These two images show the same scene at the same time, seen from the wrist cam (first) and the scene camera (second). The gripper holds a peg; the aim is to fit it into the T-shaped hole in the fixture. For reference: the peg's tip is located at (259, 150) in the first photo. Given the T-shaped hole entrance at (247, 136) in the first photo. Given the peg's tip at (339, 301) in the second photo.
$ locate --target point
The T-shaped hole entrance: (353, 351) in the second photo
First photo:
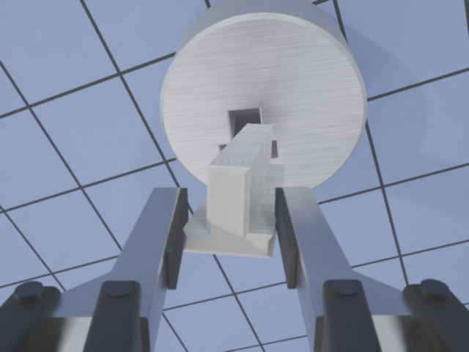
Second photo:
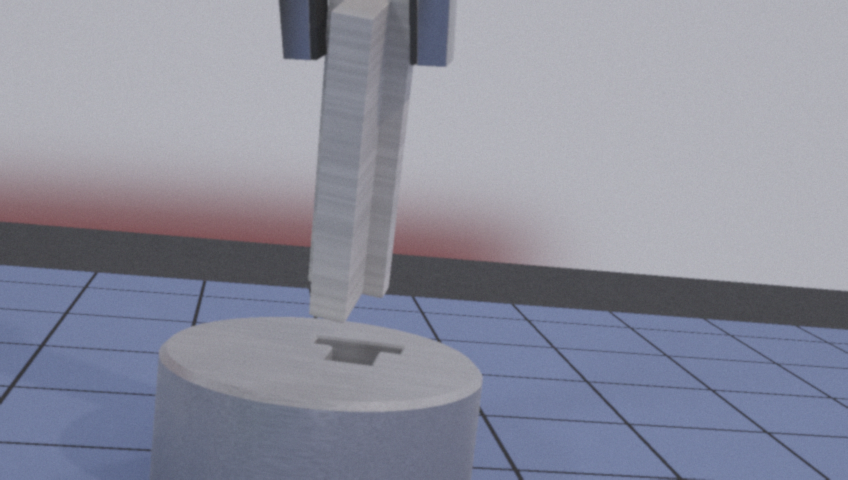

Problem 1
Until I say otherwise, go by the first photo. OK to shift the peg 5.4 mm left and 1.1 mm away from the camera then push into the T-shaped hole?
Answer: Not yet. Tilt the peg's rear end 5° right and 20° away from the camera, pivoting on its tip. Turn it 7° counterclockwise, as seen from its rear end. Then make that move, and push it straight in.
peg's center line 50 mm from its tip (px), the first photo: (245, 177)
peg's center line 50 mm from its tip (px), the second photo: (353, 141)
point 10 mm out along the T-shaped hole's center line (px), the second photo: (357, 316)
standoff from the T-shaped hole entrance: 13.9 mm
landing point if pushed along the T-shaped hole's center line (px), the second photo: (334, 348)
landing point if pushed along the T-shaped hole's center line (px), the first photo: (259, 134)
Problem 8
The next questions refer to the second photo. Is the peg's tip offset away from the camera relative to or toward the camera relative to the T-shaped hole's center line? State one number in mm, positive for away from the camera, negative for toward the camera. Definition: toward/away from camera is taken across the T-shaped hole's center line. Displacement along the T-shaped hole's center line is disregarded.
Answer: 0.4
